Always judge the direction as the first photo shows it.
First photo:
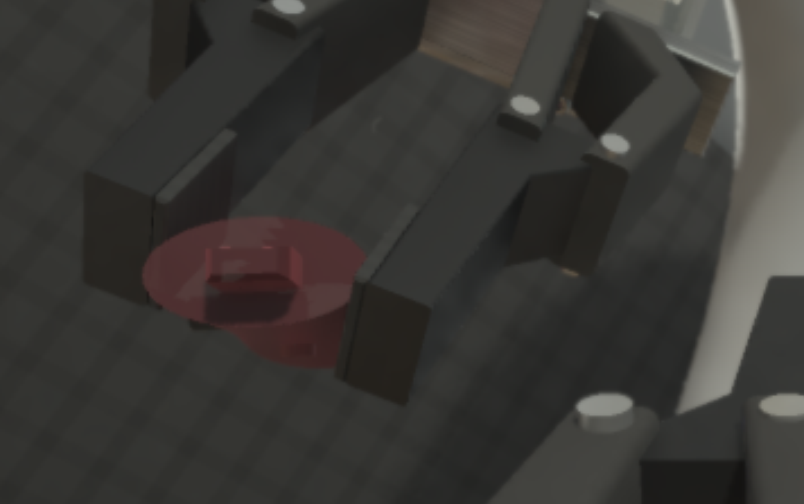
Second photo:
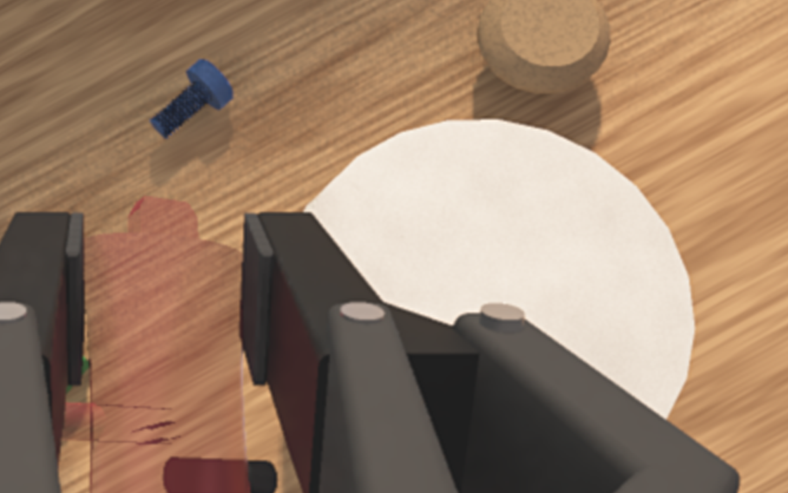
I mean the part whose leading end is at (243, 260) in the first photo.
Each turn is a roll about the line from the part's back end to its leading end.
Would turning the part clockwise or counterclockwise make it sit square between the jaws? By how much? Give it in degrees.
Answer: 25 degrees clockwise

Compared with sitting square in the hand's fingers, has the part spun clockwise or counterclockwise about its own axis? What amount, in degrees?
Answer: 25 degrees counterclockwise
